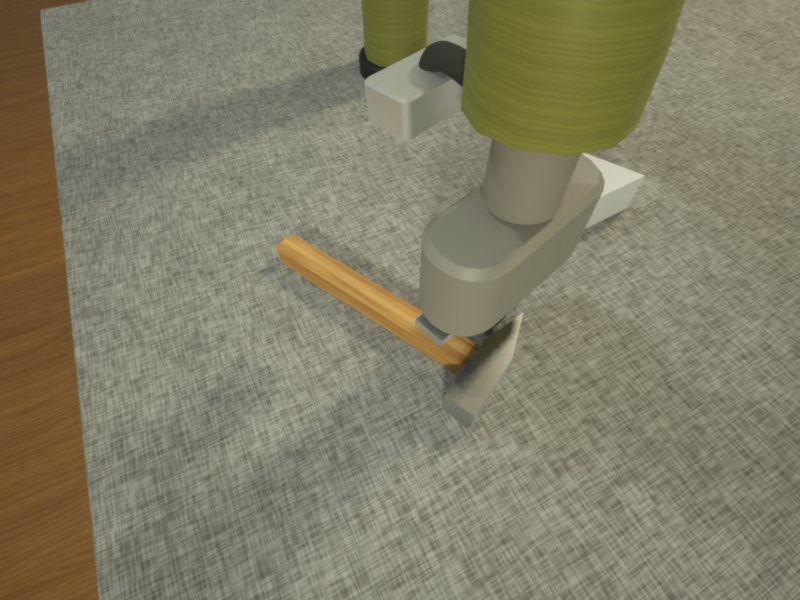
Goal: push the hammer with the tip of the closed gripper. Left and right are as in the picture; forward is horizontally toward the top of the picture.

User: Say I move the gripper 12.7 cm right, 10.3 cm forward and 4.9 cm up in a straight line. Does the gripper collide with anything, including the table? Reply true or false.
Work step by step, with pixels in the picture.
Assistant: Path of the gripper's tip: (486, 315) to (641, 173)
Height above the table: 0.9 cm to 5.9 cm
Nothing is in the way.
Answer: false
